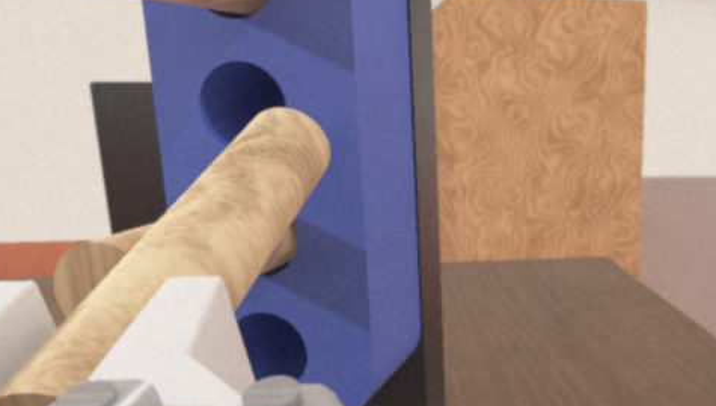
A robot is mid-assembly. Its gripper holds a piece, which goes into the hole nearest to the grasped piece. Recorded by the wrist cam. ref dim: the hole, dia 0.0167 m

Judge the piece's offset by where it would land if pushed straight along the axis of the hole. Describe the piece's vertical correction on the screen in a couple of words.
Move it up

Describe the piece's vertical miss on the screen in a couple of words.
Too far down

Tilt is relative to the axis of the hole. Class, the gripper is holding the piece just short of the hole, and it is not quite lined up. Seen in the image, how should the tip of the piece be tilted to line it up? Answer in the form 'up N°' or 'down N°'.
down 18°

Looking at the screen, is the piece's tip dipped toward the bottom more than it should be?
No

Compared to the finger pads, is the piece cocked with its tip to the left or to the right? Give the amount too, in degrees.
0°

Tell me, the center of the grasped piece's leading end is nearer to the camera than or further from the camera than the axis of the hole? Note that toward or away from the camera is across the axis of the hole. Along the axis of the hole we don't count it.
Nearer

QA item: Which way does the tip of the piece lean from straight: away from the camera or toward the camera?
The tip leans 3° away from the camera.

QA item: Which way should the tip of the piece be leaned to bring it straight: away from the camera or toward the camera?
The tip should be leaned 3° toward the camera.

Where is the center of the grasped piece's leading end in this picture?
[288, 147]

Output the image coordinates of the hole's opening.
[243, 107]

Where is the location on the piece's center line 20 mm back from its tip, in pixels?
[251, 195]

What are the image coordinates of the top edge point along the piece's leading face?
[275, 107]

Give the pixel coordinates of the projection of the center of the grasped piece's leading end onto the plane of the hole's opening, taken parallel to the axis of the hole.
[309, 143]
